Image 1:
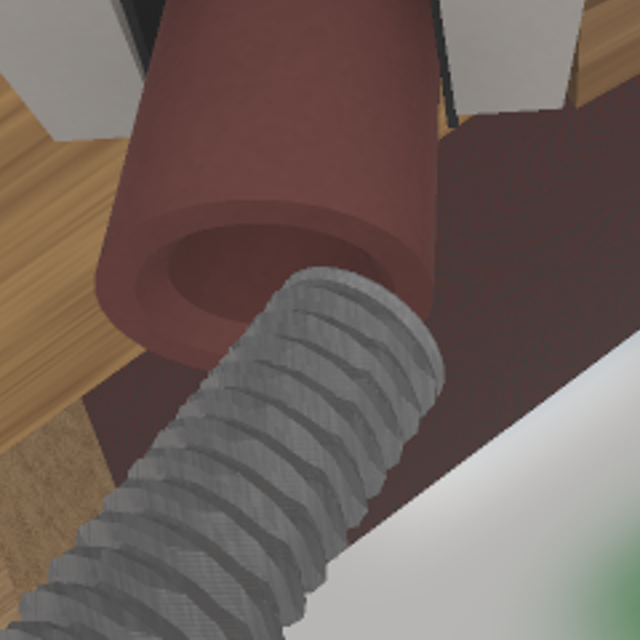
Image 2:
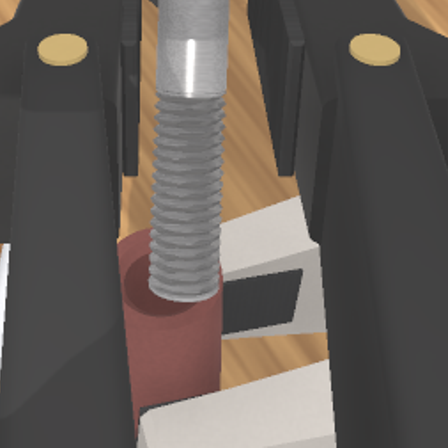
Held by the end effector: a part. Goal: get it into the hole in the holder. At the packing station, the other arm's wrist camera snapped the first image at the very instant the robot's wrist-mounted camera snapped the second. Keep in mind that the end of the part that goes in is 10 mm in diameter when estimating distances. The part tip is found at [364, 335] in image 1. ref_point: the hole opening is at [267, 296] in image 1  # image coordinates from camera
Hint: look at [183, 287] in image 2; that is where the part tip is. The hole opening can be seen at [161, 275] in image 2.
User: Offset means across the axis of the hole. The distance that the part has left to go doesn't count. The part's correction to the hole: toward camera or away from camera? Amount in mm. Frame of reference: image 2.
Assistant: Away from camera, 5.0 mm.
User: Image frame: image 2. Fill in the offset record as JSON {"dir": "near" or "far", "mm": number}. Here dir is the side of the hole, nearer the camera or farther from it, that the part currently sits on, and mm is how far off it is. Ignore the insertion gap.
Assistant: {"dir": "near", "mm": 5.0}
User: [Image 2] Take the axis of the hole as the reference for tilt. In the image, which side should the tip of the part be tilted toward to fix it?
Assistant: Right
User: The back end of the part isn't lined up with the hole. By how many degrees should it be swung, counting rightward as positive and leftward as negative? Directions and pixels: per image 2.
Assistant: -3°
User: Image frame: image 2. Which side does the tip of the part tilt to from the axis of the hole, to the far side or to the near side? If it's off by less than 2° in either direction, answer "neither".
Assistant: near side
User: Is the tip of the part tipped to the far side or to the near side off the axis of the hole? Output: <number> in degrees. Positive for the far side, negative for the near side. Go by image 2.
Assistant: -29
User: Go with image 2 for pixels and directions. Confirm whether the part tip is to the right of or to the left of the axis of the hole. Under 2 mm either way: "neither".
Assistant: right
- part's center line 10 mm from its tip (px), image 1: [242, 503]
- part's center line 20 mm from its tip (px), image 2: [188, 141]
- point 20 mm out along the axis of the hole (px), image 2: [158, 172]
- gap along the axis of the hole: 3.7 mm
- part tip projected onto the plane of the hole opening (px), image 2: [183, 305]
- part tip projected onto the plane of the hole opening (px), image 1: [368, 271]
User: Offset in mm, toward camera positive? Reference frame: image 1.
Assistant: 2.9 mm
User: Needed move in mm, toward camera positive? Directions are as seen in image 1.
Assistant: -2.9 mm
